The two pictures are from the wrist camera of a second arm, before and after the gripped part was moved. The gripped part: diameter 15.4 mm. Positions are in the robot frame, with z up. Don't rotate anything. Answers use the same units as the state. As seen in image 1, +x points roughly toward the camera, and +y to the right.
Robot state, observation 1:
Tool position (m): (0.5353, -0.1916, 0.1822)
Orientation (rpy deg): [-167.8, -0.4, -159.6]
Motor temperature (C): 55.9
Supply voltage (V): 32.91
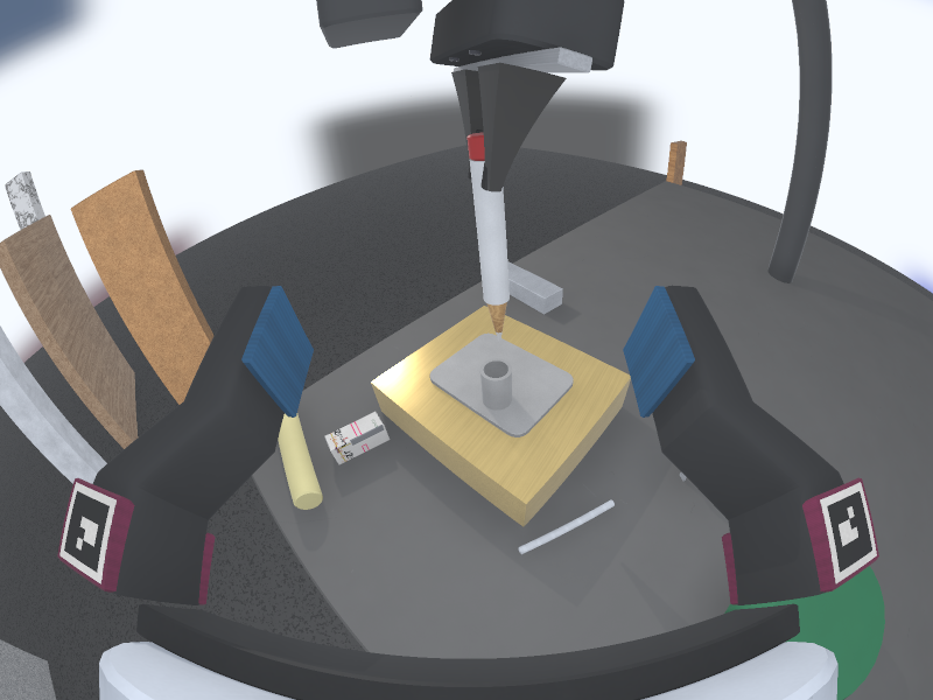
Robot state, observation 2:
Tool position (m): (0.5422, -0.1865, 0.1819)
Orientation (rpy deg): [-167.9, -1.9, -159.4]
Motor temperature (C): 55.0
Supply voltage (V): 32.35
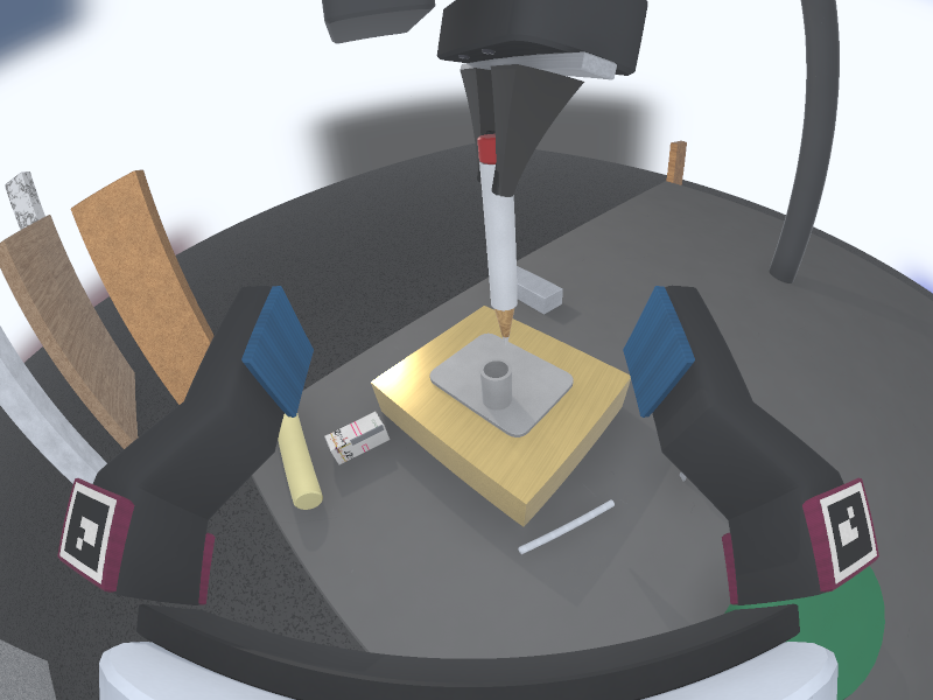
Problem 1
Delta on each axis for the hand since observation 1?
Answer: (0.0069, 0.0051, -0.0003)

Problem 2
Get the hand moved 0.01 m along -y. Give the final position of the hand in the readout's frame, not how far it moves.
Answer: (0.5422, -0.1965, 0.1819)
